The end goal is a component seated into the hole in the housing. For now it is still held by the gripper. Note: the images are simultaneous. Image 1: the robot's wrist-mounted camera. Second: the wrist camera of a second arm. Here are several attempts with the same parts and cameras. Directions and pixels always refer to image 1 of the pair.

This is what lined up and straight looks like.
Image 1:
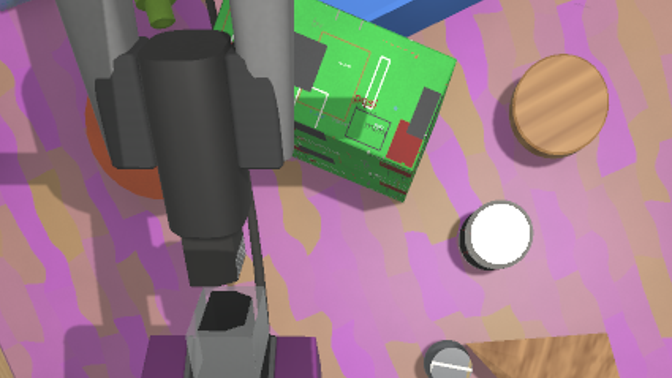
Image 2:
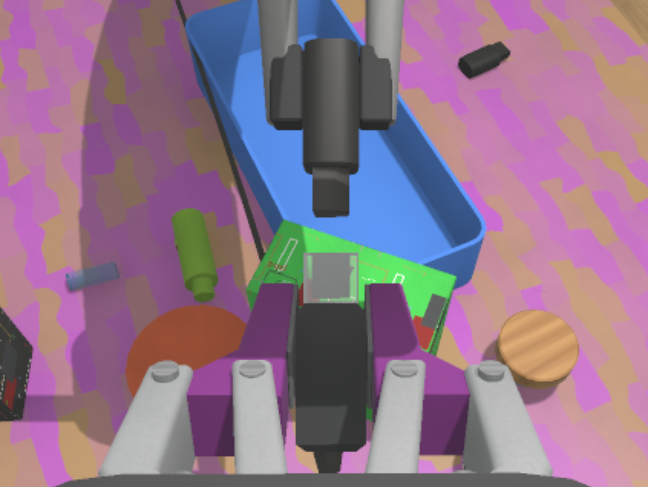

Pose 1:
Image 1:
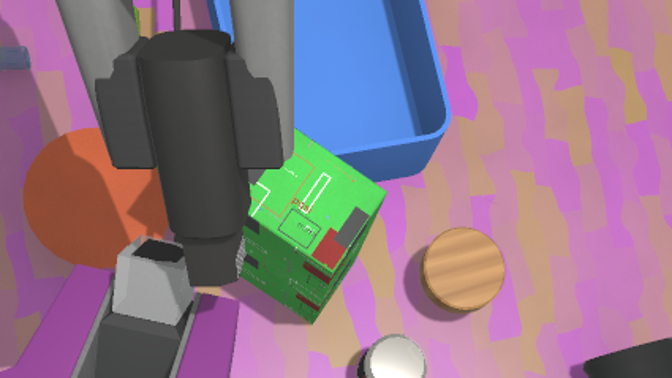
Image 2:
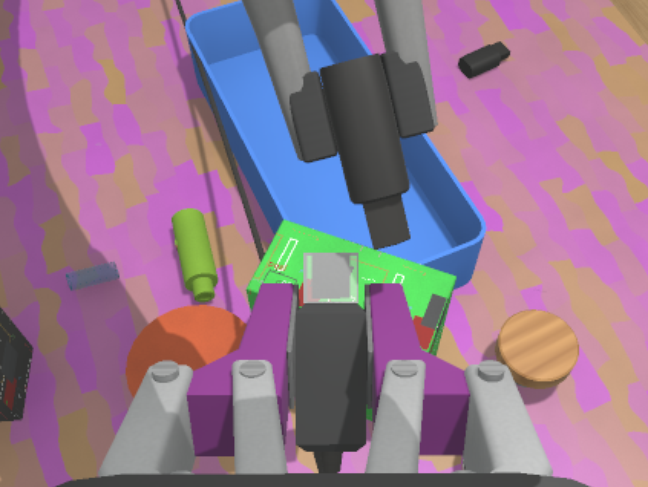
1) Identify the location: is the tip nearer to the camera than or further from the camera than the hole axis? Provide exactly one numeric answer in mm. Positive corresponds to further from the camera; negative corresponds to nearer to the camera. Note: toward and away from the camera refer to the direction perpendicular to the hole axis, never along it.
-12.3
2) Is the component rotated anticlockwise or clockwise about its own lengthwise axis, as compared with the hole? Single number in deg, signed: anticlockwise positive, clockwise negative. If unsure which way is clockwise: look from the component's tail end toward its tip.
-1
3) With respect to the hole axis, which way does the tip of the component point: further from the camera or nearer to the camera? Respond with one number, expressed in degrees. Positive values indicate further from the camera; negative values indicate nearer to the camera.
13
